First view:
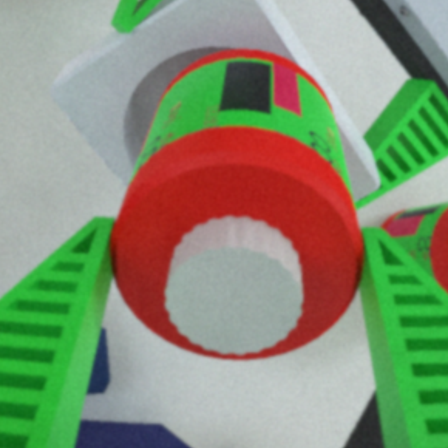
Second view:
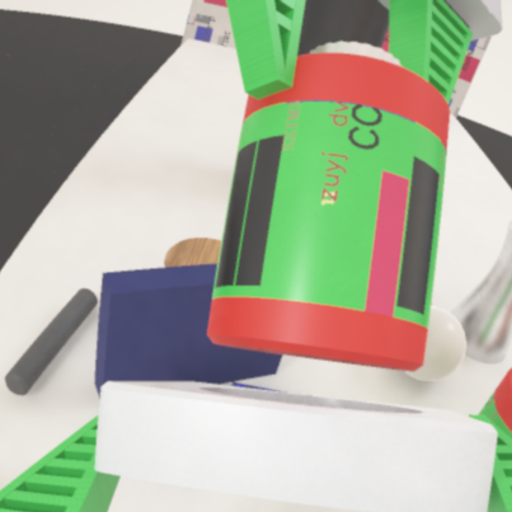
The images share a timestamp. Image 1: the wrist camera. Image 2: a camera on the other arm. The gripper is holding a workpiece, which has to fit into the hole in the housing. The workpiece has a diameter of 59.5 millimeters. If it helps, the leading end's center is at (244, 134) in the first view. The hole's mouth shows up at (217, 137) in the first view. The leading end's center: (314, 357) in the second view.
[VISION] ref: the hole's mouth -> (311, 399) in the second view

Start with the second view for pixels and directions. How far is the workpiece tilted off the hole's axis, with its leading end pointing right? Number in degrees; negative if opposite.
-2
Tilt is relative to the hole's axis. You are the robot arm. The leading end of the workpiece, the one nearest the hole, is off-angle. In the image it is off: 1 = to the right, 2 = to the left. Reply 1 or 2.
2
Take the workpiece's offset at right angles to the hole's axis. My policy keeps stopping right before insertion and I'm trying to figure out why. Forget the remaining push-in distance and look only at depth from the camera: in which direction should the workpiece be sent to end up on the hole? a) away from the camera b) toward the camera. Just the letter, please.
a
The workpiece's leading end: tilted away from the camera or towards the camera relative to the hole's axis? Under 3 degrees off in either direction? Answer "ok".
ok
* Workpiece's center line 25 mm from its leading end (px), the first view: (242, 169)
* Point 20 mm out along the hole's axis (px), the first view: (214, 165)
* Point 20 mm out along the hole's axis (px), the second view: (318, 332)
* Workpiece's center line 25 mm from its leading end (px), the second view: (326, 268)
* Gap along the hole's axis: 12.0 mm
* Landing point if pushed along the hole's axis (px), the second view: (309, 401)
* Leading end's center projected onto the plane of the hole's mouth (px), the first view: (245, 118)
